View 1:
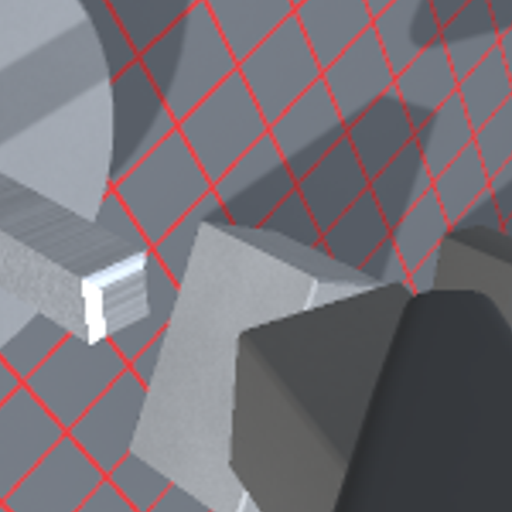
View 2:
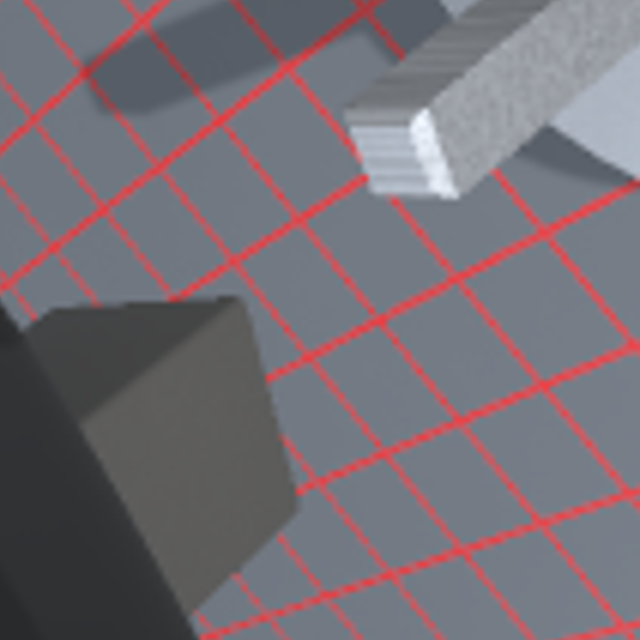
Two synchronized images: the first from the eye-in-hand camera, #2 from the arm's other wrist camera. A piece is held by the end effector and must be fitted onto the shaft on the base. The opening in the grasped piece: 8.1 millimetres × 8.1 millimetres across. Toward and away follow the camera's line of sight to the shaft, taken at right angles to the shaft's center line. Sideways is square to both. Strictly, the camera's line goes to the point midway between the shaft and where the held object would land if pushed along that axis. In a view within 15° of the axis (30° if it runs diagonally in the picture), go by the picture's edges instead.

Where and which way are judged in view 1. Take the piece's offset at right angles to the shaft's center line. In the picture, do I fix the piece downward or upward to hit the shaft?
Fix it downward in the picture.
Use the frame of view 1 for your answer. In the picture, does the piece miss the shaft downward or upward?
It misses upward in the picture.
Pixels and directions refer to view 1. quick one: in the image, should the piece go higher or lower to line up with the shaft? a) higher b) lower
b
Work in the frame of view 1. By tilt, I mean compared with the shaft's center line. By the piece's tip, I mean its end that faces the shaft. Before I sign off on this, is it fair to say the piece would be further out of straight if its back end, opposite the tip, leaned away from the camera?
No
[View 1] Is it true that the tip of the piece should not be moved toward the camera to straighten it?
No
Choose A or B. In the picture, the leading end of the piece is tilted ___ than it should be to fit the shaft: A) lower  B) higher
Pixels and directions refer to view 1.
B
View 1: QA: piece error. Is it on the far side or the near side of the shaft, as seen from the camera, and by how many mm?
Near side, 2.9 mm
